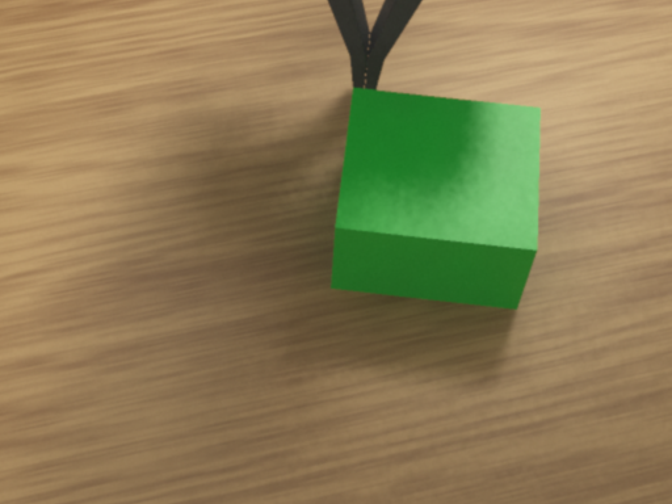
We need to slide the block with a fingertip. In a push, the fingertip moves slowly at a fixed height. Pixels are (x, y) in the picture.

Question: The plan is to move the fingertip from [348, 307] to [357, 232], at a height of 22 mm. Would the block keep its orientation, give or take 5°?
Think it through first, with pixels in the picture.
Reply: In the picture, it goes mostly up.
The center of mass is at [435, 198].
The push's line passes left of the center of mass.
Pushing up, left of the center of mass, turns it clockwise.
Answer: No.
